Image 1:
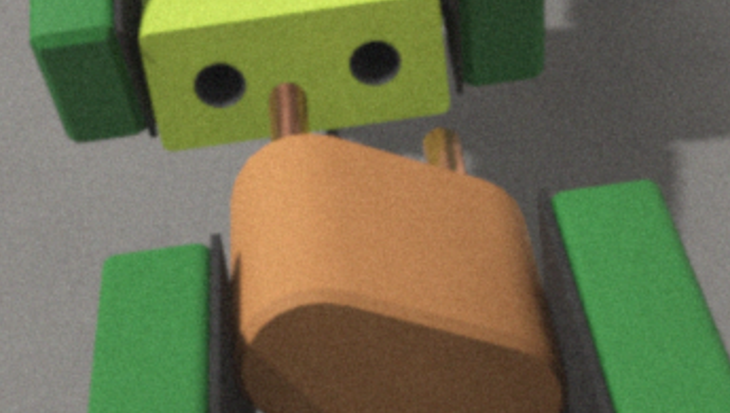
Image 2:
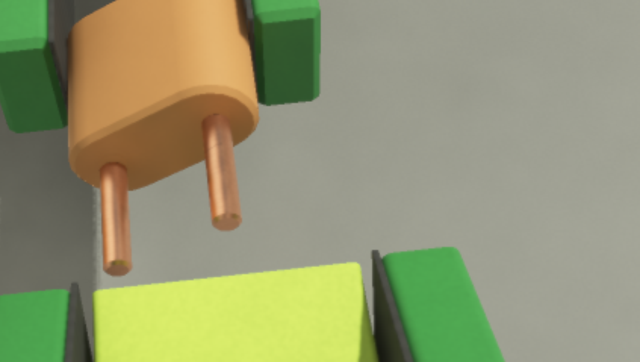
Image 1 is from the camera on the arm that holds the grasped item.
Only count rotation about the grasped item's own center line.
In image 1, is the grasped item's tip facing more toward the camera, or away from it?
away

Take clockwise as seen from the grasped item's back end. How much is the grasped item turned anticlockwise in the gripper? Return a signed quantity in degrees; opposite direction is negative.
-28

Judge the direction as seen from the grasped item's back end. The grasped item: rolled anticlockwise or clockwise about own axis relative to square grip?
clockwise

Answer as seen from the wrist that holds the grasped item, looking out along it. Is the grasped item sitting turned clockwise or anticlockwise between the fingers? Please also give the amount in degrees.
clockwise, 28°
